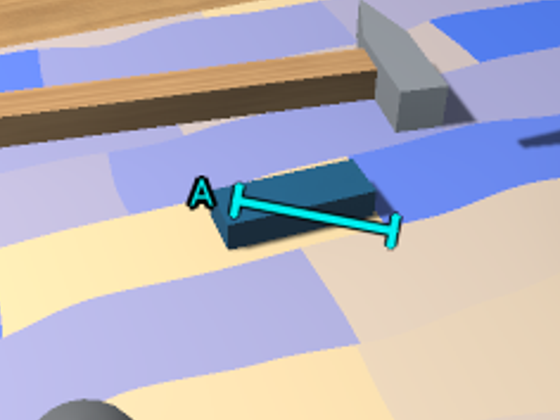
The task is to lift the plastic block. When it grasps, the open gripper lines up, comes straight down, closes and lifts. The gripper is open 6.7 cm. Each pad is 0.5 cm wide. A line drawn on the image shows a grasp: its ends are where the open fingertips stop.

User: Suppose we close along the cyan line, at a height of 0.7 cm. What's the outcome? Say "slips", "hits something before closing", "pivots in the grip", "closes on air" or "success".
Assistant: hits something before closing
